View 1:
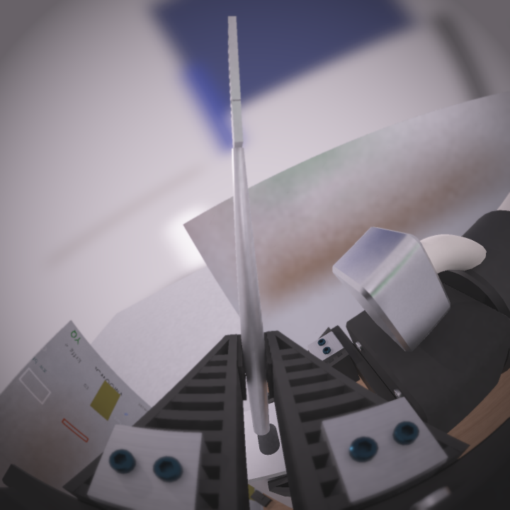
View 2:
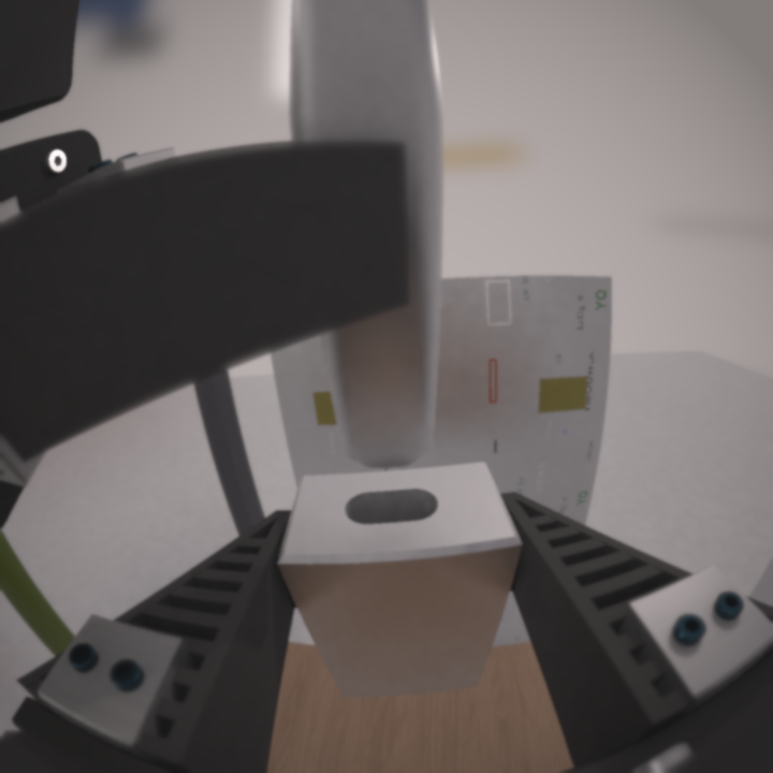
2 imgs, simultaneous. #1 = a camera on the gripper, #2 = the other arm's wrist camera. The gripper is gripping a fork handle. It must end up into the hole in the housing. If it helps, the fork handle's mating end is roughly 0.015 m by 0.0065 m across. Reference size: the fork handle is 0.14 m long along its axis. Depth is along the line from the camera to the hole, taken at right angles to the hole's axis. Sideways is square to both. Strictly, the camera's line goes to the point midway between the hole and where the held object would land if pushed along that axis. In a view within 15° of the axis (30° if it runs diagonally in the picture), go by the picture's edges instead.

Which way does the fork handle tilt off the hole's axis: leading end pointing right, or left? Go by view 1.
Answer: left
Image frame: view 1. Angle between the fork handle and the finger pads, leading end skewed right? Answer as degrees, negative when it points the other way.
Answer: 0
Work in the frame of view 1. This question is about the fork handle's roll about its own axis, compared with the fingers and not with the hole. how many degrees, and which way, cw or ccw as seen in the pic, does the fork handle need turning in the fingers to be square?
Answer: 2° cw
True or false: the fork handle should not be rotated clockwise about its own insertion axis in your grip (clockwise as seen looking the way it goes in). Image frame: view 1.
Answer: False
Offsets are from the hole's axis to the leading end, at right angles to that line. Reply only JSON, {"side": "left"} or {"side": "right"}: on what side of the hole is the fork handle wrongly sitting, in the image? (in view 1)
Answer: {"side": "right"}
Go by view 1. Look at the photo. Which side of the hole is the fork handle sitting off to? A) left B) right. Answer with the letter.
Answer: B
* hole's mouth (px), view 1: [268, 438]
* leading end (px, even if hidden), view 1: [260, 426]
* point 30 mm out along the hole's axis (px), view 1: [241, 405]
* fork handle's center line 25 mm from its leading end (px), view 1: [257, 388]
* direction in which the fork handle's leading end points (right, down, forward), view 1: [0.06, 0.97, 0.25]
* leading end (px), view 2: [388, 458]
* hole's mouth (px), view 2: [391, 505]
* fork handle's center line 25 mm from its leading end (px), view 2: [379, 332]
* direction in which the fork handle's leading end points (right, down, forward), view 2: [0.04, 0.76, 0.65]
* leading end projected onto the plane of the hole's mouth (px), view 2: [392, 509]
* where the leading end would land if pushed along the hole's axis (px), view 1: [270, 437]
